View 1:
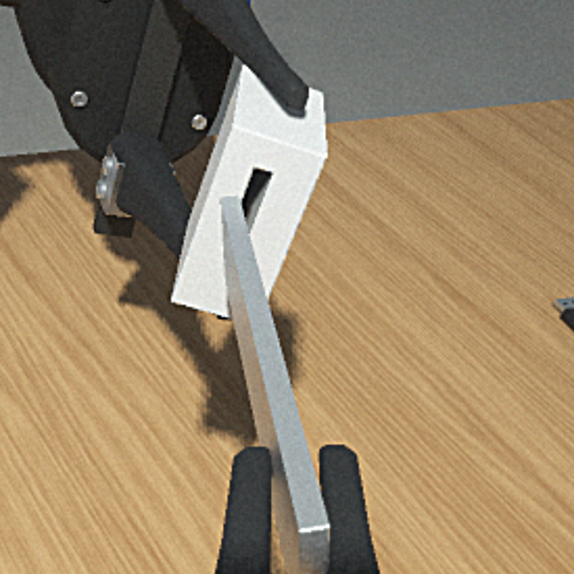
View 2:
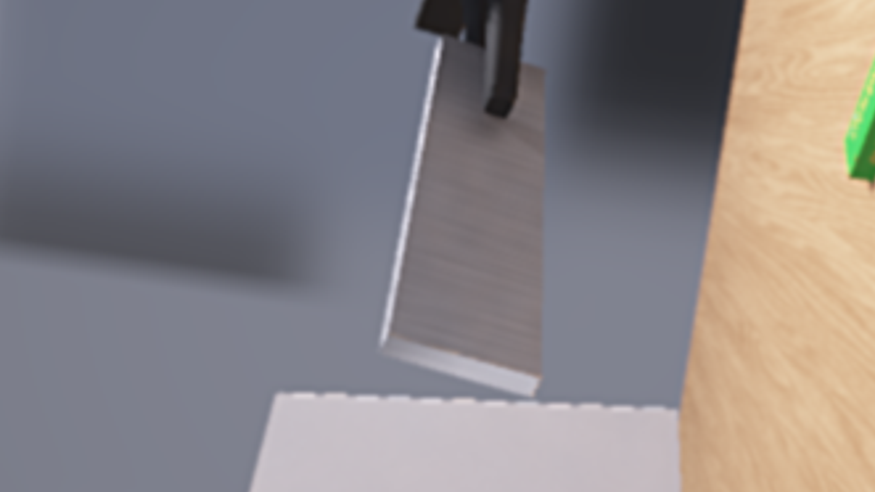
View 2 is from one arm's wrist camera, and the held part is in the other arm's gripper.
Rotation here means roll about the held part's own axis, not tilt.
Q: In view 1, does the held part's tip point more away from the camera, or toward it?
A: away
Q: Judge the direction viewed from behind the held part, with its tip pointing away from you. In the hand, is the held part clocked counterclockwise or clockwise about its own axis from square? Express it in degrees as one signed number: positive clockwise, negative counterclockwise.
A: 0
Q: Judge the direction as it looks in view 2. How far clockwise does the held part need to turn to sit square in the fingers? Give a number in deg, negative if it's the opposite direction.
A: 0
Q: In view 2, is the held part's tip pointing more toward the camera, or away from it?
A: toward
